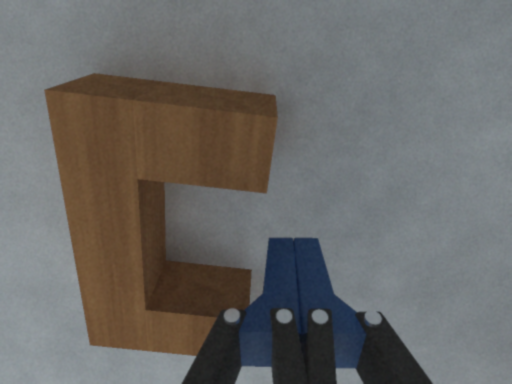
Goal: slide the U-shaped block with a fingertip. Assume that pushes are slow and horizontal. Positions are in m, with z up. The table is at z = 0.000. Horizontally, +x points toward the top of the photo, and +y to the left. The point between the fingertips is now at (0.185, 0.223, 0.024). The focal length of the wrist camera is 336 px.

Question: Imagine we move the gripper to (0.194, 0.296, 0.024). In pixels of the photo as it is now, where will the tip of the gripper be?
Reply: (106, 233)

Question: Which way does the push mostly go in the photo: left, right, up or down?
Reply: left

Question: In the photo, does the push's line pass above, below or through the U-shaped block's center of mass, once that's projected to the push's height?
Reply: Through it

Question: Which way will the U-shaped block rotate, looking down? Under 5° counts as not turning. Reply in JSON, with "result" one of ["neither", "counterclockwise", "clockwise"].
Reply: {"result": "neither"}

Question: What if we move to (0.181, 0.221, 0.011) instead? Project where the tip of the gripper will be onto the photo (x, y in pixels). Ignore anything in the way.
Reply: (293, 242)

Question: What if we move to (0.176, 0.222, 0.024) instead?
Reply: (293, 272)

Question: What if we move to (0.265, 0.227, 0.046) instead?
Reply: (296, 35)

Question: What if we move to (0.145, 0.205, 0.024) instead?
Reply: (327, 327)

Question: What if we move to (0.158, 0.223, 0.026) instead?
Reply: (289, 308)
